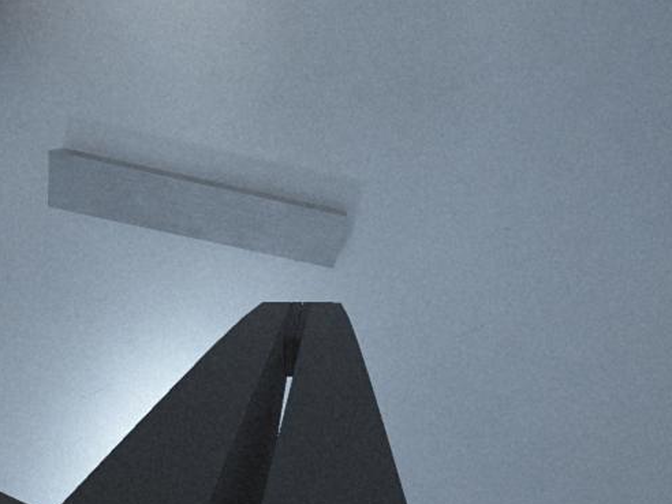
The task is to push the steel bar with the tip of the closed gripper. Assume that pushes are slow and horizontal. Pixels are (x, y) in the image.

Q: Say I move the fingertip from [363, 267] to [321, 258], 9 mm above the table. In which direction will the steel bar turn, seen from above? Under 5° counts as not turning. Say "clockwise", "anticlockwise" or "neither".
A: neither
